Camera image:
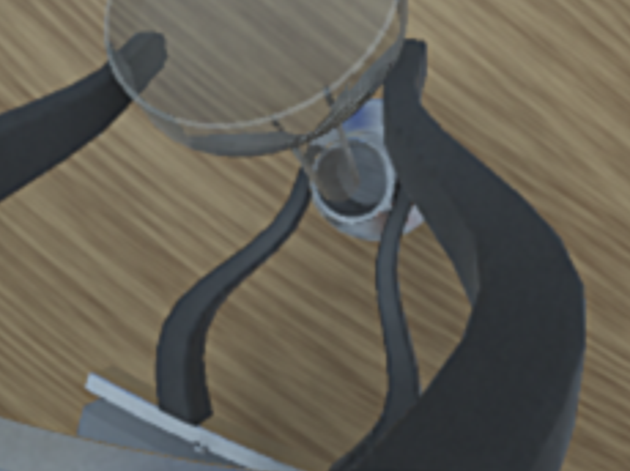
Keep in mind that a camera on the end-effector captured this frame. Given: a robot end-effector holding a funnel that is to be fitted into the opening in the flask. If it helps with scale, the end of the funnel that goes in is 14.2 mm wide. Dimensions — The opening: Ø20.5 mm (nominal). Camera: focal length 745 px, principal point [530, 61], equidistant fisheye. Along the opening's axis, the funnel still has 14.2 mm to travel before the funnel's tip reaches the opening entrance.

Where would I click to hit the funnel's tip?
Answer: [338, 181]
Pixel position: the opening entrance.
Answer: [350, 181]
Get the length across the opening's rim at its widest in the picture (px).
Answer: 74 px
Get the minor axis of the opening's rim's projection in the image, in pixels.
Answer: 71 px
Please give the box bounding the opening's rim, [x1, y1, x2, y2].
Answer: [315, 144, 387, 217]
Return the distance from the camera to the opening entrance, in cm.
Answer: 20.8 cm
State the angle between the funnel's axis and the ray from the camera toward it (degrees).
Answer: 26°
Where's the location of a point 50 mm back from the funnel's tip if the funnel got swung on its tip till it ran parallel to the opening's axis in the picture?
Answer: [282, 207]
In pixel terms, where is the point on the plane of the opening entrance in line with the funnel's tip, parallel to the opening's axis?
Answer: [349, 176]
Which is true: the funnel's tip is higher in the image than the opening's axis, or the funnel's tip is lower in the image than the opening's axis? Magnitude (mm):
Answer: higher, 1.4 mm
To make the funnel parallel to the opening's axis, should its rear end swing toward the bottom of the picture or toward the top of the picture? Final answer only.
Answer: down
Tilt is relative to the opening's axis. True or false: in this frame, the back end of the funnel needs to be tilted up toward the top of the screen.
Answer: False
